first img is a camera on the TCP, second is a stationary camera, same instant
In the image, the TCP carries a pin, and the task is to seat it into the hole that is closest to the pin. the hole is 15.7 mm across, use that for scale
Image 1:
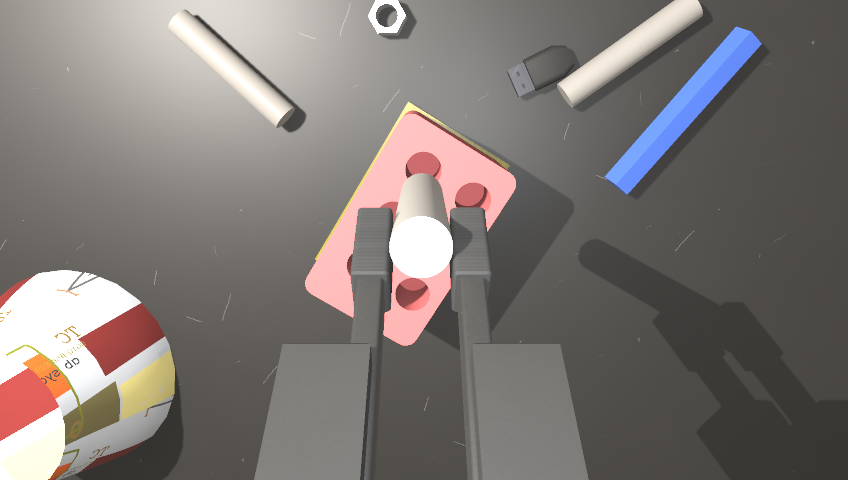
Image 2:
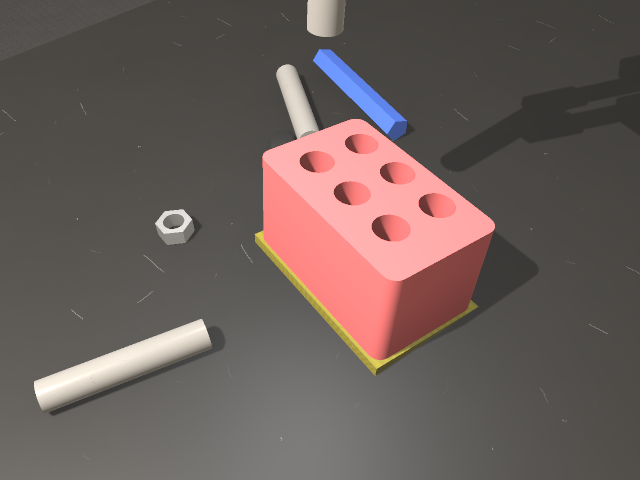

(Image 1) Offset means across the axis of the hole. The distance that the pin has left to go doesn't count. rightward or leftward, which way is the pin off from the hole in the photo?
leftward
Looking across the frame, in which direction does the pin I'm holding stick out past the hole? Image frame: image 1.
To the left.
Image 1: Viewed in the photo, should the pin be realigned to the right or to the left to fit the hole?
Right
